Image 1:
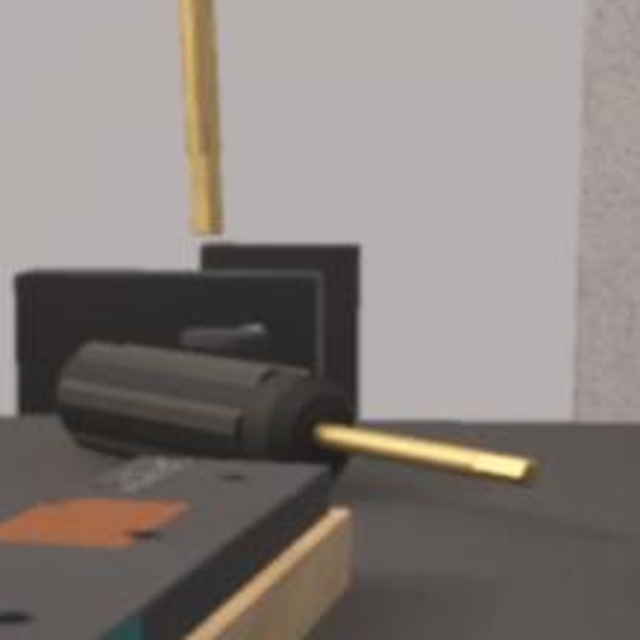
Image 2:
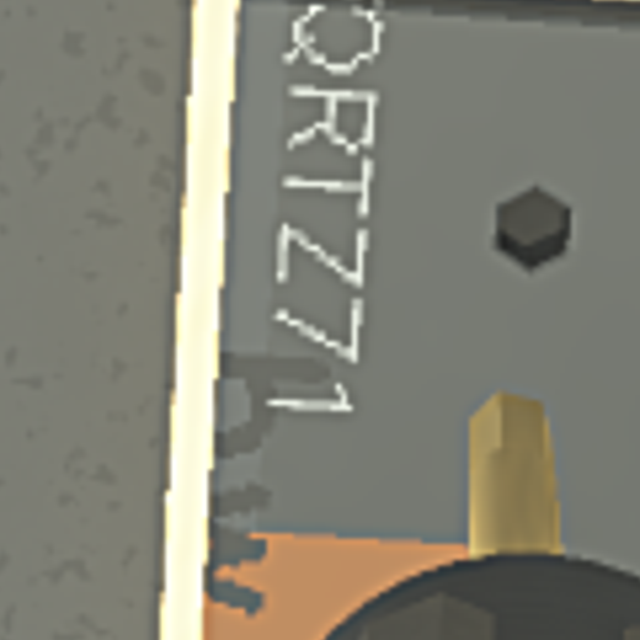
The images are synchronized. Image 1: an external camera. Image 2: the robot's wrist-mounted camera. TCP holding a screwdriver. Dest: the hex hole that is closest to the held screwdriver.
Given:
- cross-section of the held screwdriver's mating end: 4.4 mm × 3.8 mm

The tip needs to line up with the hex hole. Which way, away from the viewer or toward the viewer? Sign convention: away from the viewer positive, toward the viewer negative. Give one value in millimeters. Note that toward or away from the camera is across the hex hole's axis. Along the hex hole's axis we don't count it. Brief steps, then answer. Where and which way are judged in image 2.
Image 2: tip at (511, 429), hex hole at (535, 229)
Image 1: tip at (208, 234), hex hole at (236, 477)
Let g be the gap along the axis, d the offset away from image 2's camera, and s the offset to the right in image 2
s ≈ -3.6 mm
In image 2 it looks 9.3 mm out along the axis: 0.26 g + 0.97 d + 0.03 s = 9.3
In image 1 it looks 30.7 mm out along the axis: 0.98 g - 0.18 d = 30.7
Solving: g = 31.6 mm, d = 1.2 mm
Answer: -1.2
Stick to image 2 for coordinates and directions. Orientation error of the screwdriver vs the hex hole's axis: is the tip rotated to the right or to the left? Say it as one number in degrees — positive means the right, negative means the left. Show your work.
Tip at (511, 429)
30 mm back along its center line: (517, 627)
If it were straight, that would be at (550, 630)
The difference has a component of 32.1 px to the left
At about 22.54 px/mm, that's 32.1 / 22.54 = 1.4 mm
Its tail end leans asin(1.4 / 30) = 3° that way, so its tip points to the right
Answer: +3
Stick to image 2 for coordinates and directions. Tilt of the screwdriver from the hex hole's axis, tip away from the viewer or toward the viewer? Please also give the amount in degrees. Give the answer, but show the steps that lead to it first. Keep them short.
Tip at (511, 429)
30 mm back along its center line: (517, 627)
If it were straight, that would be at (550, 630)
The difference has a component of 10.0 px toward the viewer
At about 21.29 px/mm, that's 10.0 / 21.29 = 0.5 mm
Its tail end leans asin(0.5 / 30) = 1° that way, so its tip points away from the viewer
Answer: 1° away
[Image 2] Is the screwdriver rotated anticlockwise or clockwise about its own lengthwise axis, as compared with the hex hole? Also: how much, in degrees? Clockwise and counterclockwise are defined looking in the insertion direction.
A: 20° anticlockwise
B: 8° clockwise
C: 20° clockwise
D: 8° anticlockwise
A
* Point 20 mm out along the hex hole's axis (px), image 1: (236, 324)
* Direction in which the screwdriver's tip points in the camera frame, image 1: [0.04, 0.99, 0.14]
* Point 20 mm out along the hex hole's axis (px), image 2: (559, 325)
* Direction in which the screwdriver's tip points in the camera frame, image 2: [0.00, -0.44, 0.90]
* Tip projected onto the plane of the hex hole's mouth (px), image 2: (478, 266)
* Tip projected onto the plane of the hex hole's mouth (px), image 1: (209, 479)
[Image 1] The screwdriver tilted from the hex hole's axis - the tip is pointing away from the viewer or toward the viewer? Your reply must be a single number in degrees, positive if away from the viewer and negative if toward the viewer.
-1
